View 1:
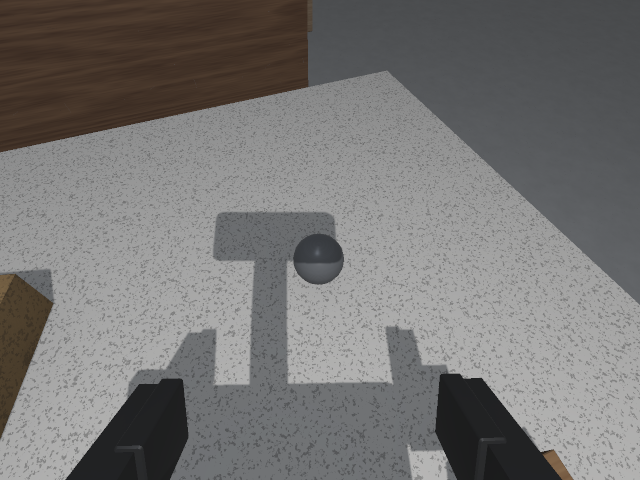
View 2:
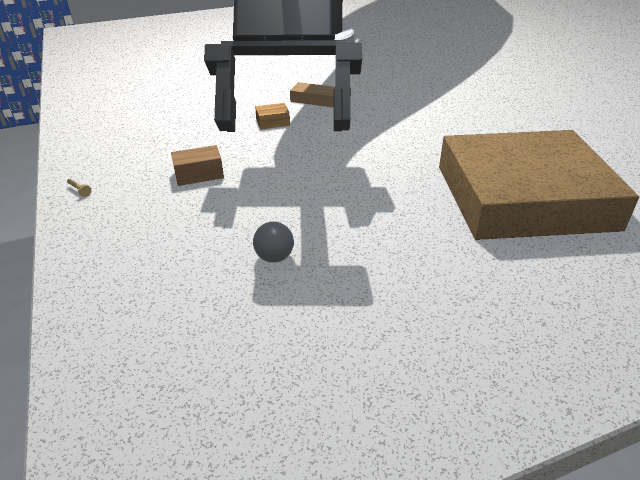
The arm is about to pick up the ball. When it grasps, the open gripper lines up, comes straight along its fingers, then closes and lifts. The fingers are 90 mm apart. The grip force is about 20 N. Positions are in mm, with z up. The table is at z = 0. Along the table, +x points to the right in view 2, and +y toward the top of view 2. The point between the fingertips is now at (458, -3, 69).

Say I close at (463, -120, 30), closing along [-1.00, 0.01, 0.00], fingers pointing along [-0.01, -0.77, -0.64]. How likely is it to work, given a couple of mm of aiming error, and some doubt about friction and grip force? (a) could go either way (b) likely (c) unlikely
a
